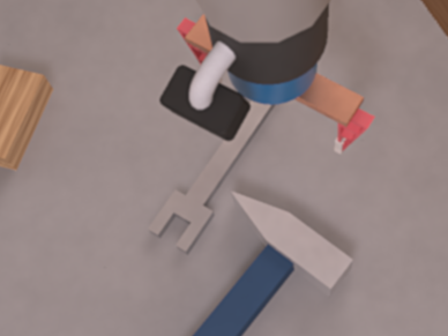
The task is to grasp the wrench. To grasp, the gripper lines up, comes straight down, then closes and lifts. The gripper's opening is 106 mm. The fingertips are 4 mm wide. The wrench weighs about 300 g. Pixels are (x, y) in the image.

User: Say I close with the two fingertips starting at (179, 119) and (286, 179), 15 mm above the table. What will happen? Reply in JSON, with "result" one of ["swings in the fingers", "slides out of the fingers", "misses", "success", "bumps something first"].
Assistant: {"result": "misses"}
